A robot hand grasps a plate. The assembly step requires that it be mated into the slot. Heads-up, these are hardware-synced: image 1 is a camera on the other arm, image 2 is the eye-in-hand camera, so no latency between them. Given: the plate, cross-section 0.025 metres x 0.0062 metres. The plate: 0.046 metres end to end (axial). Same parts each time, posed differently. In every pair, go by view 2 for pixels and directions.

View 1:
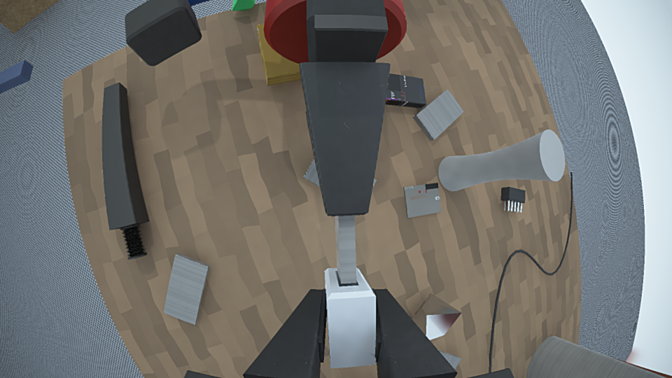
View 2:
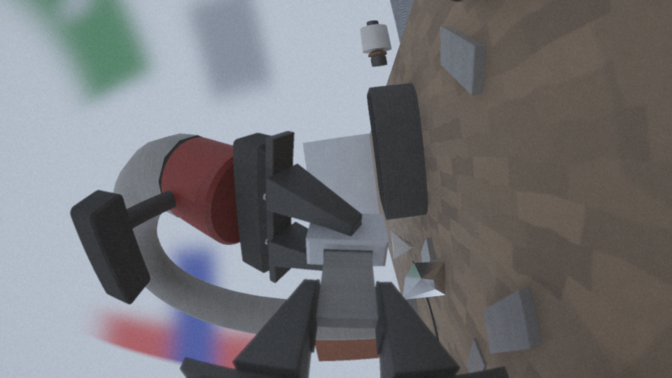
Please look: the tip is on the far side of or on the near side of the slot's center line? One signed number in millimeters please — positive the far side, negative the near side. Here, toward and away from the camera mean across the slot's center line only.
0.0
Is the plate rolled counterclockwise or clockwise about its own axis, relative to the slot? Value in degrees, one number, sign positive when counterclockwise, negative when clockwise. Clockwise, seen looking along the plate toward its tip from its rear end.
0.0
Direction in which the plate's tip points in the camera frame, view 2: [0.04, -0.40, 0.92]

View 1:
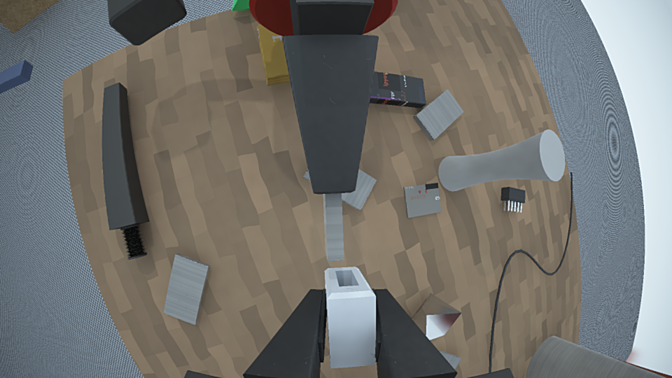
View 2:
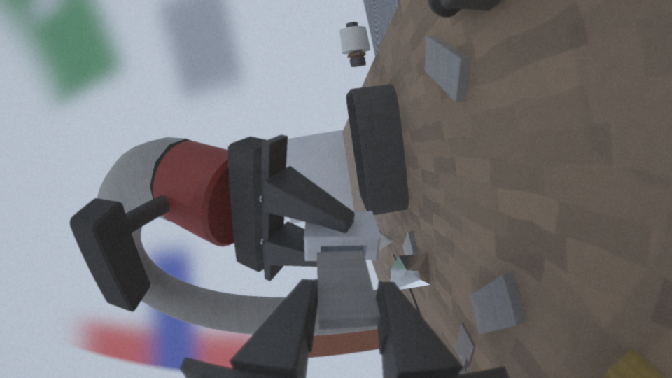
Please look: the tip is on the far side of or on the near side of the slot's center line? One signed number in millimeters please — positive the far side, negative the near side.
-5.4
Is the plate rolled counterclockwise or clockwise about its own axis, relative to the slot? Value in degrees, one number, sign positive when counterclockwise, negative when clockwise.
0.9
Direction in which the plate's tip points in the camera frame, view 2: [-0.07, -0.41, 0.91]

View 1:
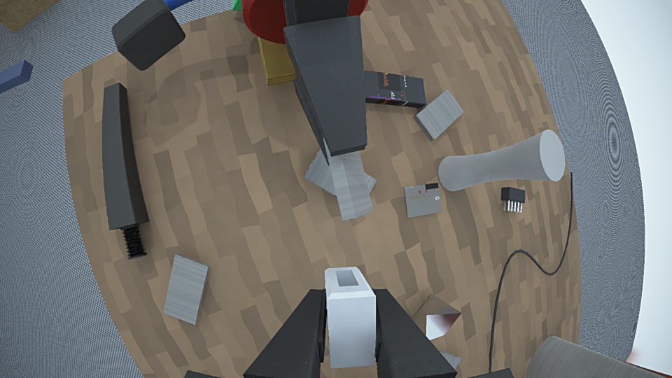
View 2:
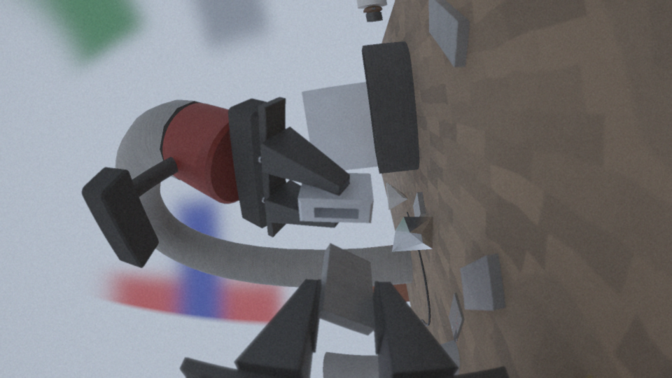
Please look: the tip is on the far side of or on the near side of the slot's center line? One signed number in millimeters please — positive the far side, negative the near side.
7.8
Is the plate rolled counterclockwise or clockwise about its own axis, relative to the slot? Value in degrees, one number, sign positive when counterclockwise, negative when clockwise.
-28.4
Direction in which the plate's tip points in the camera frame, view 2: [0.04, -0.40, 0.92]

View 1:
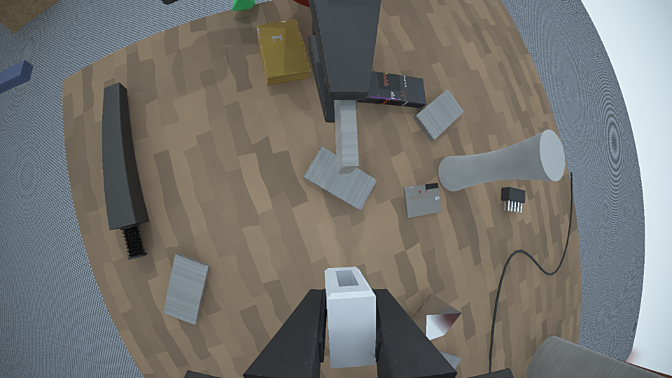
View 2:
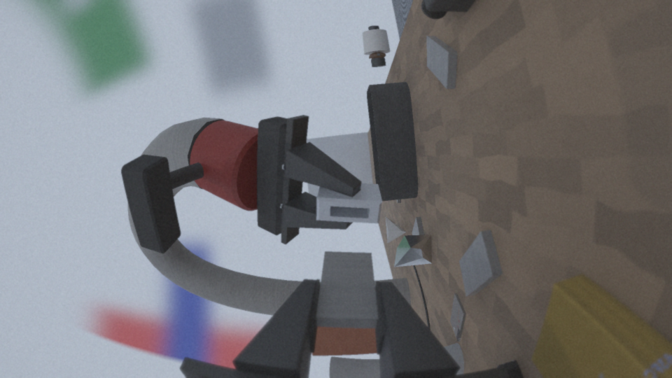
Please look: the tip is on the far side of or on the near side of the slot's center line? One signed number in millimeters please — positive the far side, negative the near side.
2.0
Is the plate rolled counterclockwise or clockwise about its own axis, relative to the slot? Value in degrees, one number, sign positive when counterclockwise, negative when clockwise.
1.7
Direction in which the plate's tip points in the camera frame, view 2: [0.04, -0.40, 0.92]
